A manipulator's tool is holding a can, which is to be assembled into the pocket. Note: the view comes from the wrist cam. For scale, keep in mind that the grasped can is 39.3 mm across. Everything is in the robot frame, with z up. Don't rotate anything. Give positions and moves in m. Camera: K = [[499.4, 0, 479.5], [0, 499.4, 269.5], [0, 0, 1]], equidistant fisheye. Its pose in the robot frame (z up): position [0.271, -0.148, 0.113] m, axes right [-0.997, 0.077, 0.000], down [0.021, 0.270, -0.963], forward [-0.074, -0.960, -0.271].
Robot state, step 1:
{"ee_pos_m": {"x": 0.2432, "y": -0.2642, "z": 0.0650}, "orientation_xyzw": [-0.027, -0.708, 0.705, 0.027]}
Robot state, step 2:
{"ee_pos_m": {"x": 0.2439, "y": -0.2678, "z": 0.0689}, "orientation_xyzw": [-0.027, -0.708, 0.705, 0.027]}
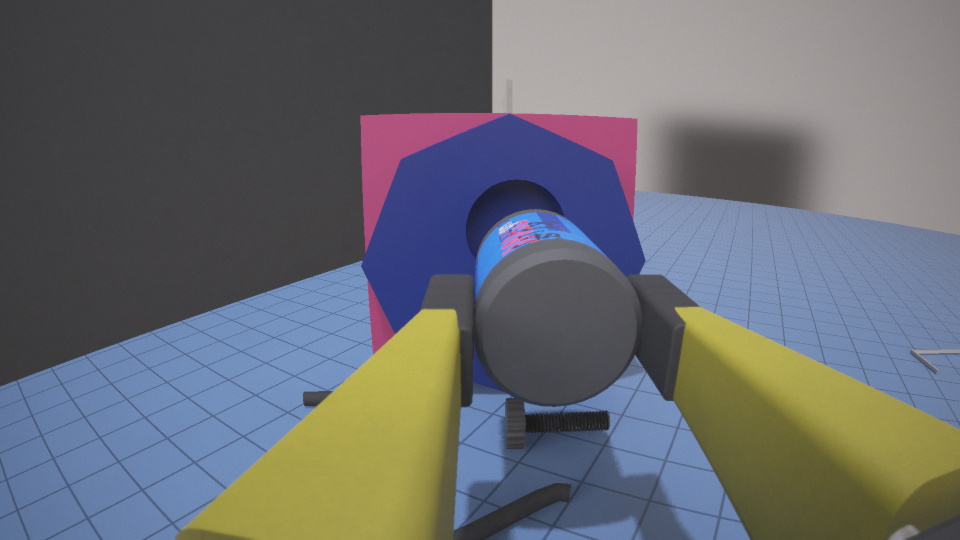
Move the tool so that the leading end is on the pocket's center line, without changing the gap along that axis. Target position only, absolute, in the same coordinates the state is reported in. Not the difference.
{"x": 0.2450, "y": -0.2678, "z": 0.0748}
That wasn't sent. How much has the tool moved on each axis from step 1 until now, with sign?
{"x": 0.0007, "y": -0.0036, "z": 0.0039}
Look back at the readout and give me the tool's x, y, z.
{"x": 0.2439, "y": -0.2678, "z": 0.0689}
